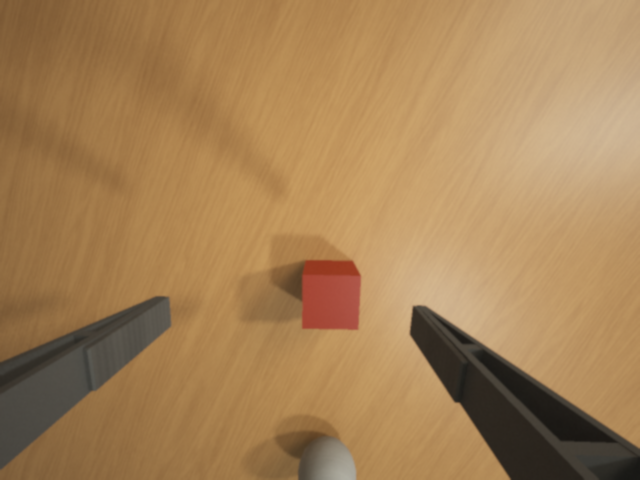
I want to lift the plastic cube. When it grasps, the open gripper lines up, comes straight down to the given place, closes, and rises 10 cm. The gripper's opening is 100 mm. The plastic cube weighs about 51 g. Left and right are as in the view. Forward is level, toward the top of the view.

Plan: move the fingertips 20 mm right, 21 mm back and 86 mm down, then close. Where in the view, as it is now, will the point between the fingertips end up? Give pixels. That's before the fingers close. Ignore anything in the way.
(329, 287)

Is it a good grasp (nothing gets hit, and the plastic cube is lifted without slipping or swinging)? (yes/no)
yes
